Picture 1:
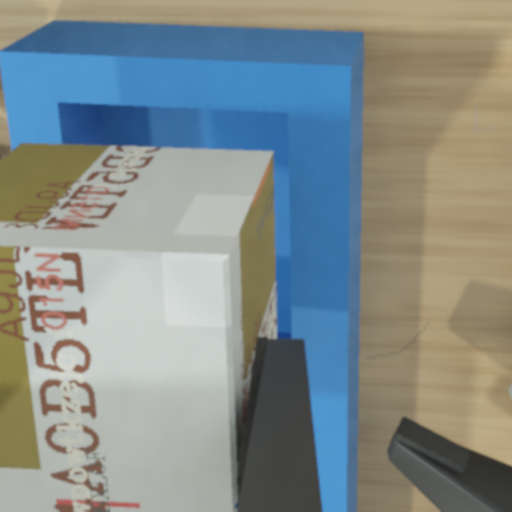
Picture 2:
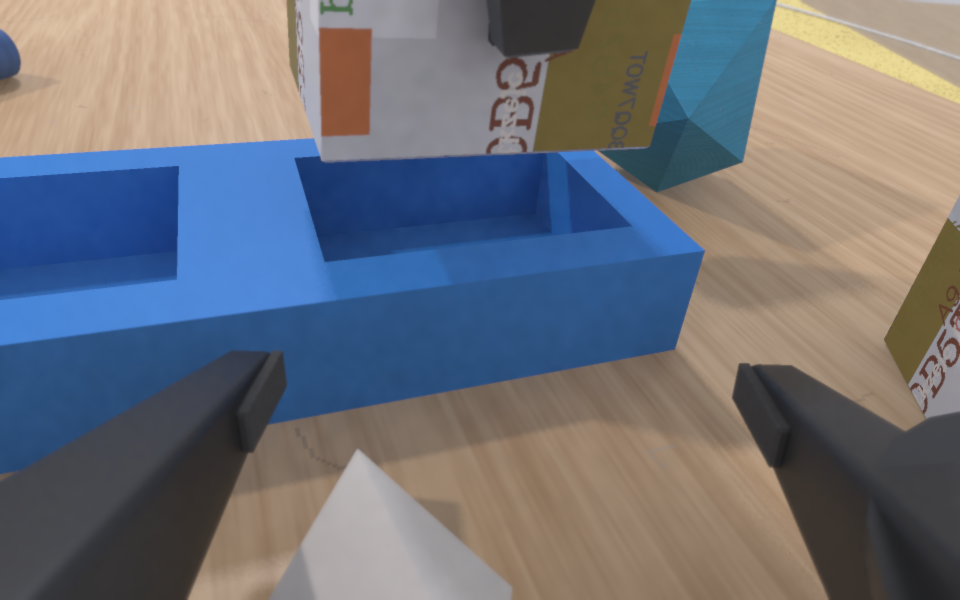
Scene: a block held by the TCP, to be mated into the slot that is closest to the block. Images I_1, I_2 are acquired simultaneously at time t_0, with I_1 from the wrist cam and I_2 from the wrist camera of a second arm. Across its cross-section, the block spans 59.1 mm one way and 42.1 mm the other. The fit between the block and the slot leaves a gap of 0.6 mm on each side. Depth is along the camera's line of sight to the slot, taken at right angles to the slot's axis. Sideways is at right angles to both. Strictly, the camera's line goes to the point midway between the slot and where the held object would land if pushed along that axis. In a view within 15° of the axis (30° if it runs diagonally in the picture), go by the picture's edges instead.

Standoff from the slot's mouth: 18.3 mm
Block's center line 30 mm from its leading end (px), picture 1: (103, 406)

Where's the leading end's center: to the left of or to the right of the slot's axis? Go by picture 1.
Right

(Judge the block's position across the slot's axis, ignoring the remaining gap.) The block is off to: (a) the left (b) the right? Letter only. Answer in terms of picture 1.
b
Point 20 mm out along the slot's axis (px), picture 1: (148, 307)
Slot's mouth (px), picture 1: (181, 253)

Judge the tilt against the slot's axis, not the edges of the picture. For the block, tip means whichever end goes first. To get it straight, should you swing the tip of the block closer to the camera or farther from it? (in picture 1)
closer

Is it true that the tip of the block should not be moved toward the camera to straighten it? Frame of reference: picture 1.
No
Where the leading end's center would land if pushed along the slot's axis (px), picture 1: (187, 253)
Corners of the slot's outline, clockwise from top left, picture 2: (294, 157), (545, 140), (632, 226), (324, 262)
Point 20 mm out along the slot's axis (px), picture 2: (460, 96)
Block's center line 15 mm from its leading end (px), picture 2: (469, 27)
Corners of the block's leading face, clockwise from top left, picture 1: (27, 145), (270, 153), (275, 444), (60, 433)
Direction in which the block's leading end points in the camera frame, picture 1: [0.05, -0.34, 0.94]
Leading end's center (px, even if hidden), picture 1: (158, 302)
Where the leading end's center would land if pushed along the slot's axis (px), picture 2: (456, 193)
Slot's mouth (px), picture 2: (455, 190)
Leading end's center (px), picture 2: (461, 107)
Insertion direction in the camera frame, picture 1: [0.09, -0.36, 0.93]
